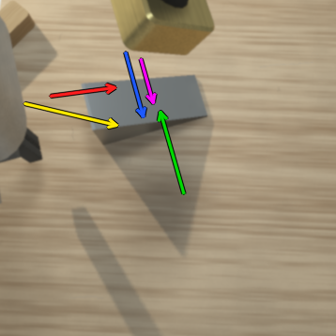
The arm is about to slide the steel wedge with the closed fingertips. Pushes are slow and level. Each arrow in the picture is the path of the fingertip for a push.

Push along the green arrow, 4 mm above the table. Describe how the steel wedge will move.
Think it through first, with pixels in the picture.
The push goes from [183, 193] to [160, 112].
In the picture, it goes mostly up.
The center of mass is at [133, 108]. Projected to the push's height, it's at [134, 112].
The push's line passes right of the center of mass.
Pushing up, right of the center of mass, turns it counterclockwise.
Answer: It slides, and turns counterclockwise by about 25° (seen from above).
